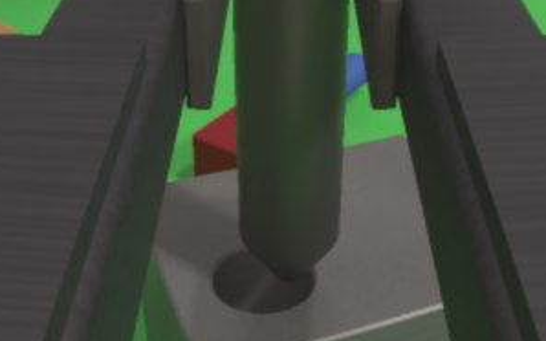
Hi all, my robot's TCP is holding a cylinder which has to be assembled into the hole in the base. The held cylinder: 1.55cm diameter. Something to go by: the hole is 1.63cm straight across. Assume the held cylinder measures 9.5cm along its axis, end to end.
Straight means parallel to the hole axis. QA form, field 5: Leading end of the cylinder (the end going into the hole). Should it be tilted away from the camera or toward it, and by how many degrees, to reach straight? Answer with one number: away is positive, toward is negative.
-4°
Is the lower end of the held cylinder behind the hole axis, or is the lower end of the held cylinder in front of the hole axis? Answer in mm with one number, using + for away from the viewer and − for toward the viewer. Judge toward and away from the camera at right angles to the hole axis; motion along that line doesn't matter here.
1
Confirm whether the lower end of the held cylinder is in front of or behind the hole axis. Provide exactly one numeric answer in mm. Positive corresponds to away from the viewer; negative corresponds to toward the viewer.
1
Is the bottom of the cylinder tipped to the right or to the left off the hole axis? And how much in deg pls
0 deg
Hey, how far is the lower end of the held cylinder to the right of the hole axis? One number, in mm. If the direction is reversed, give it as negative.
4
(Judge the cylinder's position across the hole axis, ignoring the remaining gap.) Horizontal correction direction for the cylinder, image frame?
left
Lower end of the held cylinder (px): (289, 271)
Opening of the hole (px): (262, 277)
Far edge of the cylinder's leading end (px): (288, 261)
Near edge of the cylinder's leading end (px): (289, 282)
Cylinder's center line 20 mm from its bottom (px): (289, 177)
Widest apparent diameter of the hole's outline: 101 px
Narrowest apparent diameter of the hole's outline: 65 px
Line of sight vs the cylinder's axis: 45 deg
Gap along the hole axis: 0 mm
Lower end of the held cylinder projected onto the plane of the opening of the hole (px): (289, 273)
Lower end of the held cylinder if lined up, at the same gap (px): (262, 276)
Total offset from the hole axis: 4 mm
